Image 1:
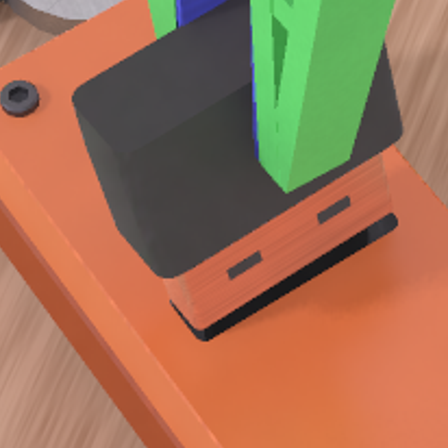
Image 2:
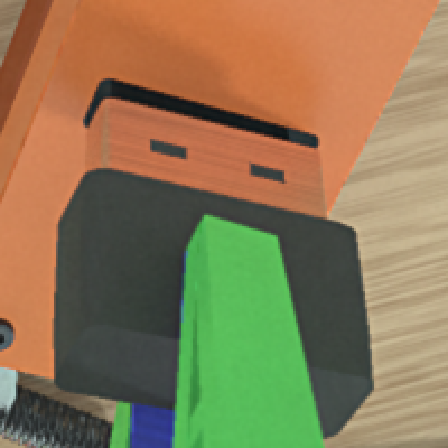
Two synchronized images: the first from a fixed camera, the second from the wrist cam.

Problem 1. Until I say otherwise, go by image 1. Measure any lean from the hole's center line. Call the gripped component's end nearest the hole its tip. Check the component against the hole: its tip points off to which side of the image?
Right

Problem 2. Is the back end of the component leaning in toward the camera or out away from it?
away

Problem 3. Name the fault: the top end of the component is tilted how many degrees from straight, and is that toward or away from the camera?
9 degrees away from the camera

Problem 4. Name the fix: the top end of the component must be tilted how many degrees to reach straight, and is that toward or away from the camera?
9 degrees toward the camera
